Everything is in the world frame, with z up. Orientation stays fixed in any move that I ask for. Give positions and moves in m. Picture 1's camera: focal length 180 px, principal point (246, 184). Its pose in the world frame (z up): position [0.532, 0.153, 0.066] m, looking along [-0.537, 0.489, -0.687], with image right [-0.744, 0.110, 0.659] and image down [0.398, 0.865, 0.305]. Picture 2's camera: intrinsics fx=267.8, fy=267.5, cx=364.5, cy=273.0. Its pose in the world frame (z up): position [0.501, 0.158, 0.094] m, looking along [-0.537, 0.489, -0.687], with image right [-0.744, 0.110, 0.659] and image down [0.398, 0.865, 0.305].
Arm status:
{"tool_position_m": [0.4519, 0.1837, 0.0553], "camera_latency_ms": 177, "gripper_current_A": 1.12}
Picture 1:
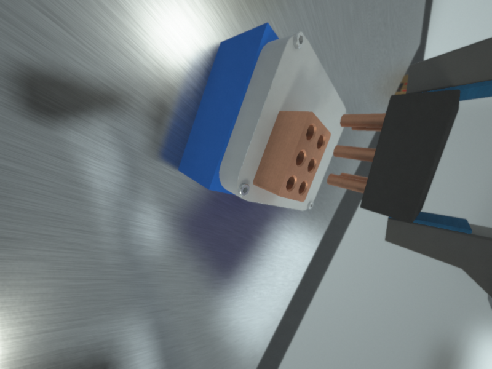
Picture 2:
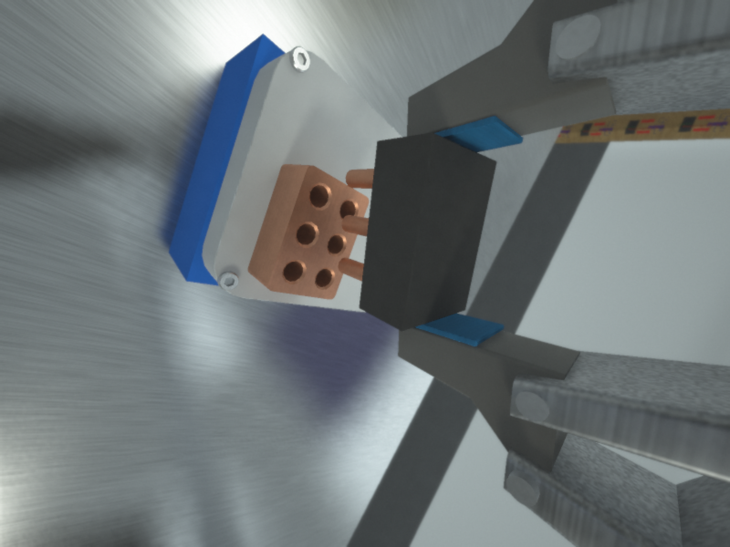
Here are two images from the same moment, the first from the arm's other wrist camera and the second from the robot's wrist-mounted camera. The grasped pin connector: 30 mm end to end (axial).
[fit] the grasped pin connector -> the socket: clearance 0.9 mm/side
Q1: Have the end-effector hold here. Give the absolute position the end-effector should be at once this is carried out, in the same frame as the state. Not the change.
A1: [0.4519, 0.1837, 0.0553]

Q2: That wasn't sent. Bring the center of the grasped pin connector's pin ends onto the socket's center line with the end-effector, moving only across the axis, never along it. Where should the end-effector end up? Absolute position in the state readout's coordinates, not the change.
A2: [0.4600, 0.1886, 0.0553]
